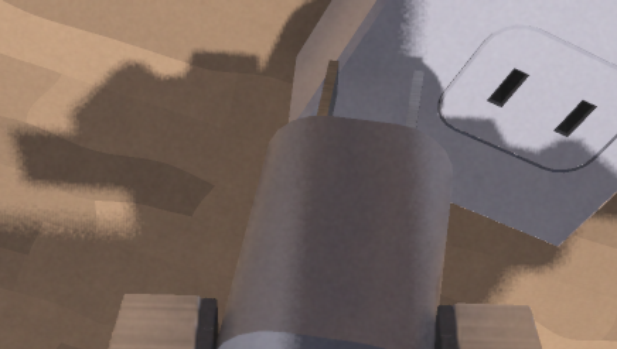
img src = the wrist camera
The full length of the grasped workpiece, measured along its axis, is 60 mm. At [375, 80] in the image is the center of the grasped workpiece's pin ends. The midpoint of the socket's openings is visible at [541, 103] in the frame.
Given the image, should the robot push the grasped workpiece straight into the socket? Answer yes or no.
No. Tilt the grasped workpiece's tail end 4° right and 3° away from the camera, pivoting on its leading end. Roll it 25° clockwise, as seen from its tail end. Move the grasped workpiece 2.53 cm right and 0.96 cm away from the camera. Then push it straight in.

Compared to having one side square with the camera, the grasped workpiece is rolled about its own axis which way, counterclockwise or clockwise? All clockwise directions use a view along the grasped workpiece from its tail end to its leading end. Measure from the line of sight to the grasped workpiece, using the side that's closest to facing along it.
Counterclockwise
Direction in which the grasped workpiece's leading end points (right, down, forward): [0.15, -0.78, 0.61]
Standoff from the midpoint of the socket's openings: 0.43 cm
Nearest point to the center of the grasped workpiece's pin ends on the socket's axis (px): [543, 122]
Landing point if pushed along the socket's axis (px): [376, 61]
